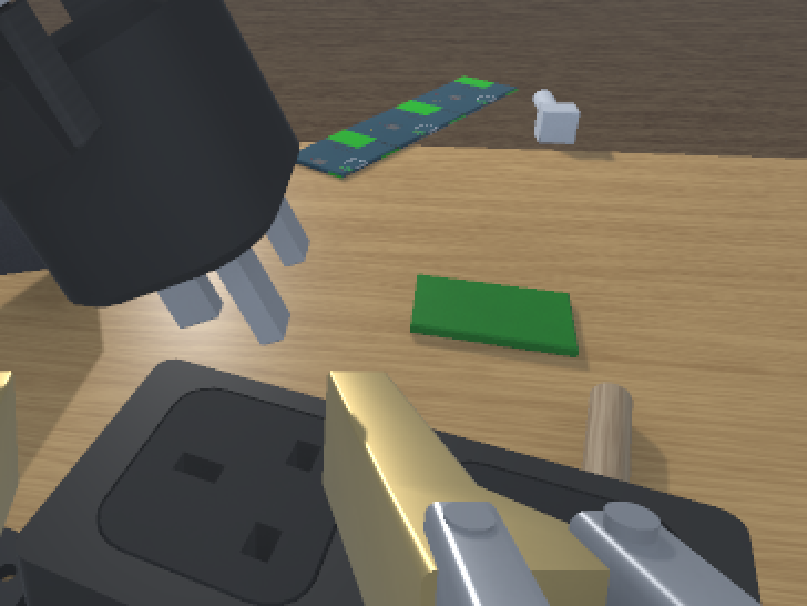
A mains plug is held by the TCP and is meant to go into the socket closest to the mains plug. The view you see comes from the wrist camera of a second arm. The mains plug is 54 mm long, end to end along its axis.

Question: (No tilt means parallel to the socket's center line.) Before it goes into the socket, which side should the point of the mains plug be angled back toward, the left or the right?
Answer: It should be angled back toward the left.
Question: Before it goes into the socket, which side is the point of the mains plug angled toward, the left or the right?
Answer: It's angled toward the right.
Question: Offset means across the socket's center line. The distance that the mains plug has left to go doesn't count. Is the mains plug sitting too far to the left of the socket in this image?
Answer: No
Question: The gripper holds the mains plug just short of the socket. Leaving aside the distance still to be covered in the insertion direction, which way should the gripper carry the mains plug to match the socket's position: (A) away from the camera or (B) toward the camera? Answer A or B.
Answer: B
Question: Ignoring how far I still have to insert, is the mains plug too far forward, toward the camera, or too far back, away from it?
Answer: It's too far back.
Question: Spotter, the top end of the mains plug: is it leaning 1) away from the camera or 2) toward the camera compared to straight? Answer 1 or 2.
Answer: 1
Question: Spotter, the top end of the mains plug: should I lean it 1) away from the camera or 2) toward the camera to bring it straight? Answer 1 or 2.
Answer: 2
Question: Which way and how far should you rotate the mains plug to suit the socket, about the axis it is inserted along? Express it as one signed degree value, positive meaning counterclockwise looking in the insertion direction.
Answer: -9.7°
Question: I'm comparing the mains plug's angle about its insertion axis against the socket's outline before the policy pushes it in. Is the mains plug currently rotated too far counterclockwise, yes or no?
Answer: Yes.
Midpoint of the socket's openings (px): [235, 479]
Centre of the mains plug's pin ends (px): [239, 306]
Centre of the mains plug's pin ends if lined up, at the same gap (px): [232, 324]
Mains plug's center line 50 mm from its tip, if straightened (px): [235, 16]
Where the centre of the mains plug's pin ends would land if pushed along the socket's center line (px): [242, 458]
